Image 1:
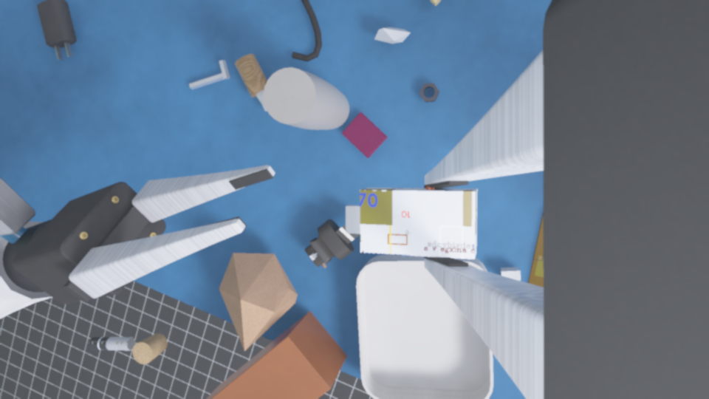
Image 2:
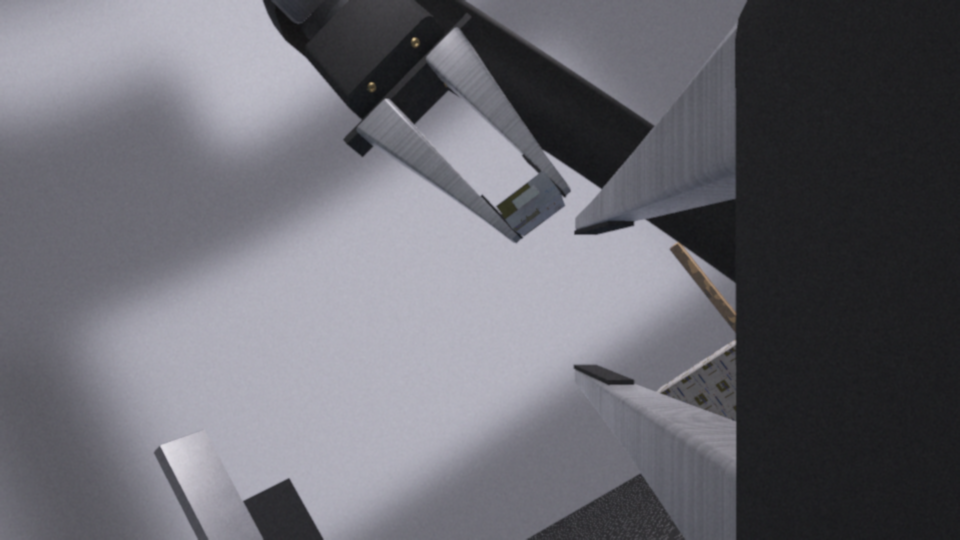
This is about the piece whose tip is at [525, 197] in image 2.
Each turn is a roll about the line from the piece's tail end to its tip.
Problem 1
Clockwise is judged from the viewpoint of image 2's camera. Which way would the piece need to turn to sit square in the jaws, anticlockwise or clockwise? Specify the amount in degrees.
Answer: anticlockwise, 7 deg
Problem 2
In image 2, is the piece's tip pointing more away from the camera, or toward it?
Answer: toward
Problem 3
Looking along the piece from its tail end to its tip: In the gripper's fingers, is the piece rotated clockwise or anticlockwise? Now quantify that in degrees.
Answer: anticlockwise, 7 deg
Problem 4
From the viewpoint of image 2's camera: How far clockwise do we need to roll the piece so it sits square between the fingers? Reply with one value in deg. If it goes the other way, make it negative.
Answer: -7
